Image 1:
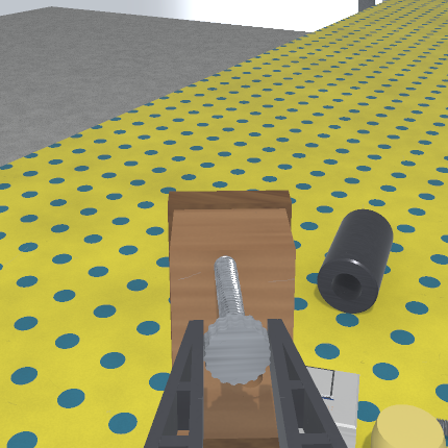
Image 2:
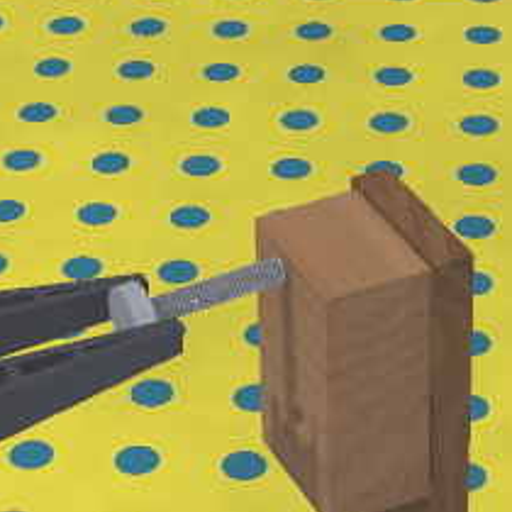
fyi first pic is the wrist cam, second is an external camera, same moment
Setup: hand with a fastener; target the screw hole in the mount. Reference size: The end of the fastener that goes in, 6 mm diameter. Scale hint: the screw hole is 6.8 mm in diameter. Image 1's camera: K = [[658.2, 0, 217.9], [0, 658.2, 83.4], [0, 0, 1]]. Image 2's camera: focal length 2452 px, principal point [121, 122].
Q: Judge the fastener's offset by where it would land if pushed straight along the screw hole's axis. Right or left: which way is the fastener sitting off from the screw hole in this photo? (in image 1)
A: left
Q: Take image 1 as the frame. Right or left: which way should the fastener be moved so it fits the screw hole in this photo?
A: right
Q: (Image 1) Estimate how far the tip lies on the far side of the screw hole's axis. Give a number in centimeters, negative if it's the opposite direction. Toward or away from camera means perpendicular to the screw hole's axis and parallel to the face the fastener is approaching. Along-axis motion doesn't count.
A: -3.6
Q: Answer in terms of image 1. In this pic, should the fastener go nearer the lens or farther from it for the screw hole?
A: Farther
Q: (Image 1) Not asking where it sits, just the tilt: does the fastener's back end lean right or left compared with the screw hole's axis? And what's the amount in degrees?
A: 3 deg right
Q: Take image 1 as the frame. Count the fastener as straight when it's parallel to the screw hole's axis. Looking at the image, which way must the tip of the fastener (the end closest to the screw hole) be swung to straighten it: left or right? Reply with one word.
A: right
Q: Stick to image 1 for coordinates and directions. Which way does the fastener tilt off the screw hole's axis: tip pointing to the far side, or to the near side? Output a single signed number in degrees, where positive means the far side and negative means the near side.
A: 0
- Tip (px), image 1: [225, 265]
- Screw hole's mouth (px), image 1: [250, 377]
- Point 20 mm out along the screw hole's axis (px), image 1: [255, 433]
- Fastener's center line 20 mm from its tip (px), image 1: [231, 310]
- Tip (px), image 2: [279, 269]
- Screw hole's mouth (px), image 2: [298, 420]
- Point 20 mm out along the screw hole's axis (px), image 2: [213, 448]
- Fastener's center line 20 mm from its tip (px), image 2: [193, 298]
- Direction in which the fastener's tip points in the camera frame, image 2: [0.90, -0.27, 0.34]
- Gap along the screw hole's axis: 0.0 cm
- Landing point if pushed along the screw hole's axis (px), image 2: [280, 269]
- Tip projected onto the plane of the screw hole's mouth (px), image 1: [225, 264]
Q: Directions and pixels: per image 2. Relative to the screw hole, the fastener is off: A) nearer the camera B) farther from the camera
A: A
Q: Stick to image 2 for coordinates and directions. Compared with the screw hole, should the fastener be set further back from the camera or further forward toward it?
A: Further back
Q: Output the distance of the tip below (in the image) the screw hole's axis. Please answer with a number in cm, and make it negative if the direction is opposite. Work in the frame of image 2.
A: -3.1
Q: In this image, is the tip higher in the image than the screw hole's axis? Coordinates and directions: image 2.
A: Yes
